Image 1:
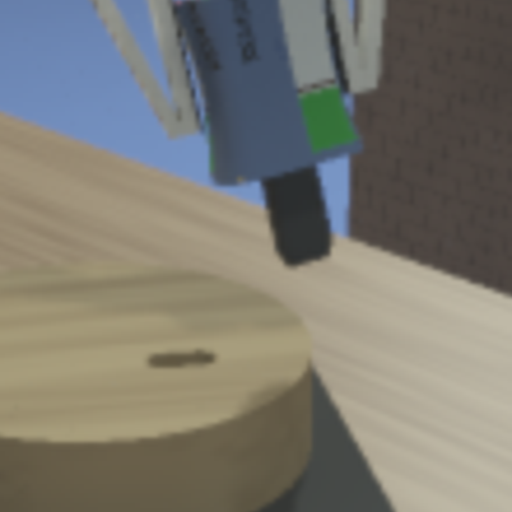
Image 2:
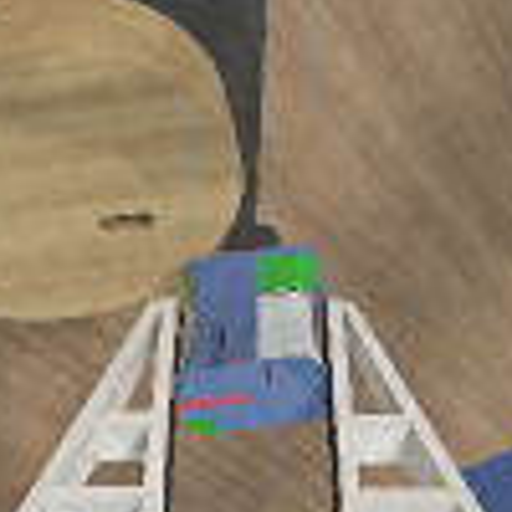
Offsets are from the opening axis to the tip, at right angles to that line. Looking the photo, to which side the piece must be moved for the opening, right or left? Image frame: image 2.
Left

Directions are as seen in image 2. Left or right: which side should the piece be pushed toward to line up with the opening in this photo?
left

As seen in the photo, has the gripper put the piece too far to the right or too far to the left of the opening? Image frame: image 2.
It has put it too far to the right.

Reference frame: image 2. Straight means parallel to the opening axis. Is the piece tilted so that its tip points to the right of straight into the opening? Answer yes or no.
yes

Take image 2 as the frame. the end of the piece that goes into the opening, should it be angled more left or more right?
left

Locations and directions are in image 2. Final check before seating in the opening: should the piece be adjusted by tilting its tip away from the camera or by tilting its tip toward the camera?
It should be adjusted by tilting its tip 15.5° toward the camera.

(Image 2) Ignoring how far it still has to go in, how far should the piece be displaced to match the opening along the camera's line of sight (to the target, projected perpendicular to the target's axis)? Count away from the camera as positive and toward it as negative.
+4.4 mm
